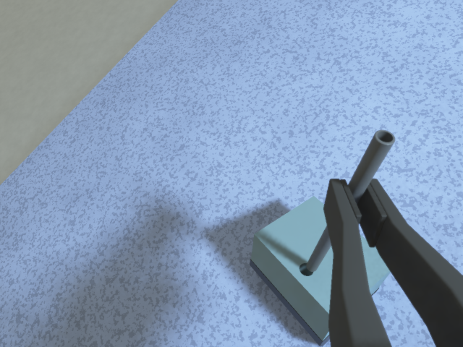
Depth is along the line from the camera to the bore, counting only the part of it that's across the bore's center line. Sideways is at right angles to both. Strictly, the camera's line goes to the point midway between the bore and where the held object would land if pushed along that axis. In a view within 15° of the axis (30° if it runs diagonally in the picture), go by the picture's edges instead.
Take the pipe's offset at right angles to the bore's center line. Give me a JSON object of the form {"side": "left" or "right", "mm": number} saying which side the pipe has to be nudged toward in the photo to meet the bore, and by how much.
{"side": "left", "mm": 3}
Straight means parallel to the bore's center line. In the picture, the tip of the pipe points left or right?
left
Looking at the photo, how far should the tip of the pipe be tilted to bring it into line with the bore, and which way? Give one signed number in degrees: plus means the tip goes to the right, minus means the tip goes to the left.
3°
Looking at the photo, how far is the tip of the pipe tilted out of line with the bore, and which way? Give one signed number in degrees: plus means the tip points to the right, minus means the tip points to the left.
-3°
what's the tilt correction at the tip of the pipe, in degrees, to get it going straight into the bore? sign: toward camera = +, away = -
+7°
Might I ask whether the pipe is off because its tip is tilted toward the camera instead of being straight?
No
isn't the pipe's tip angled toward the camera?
no
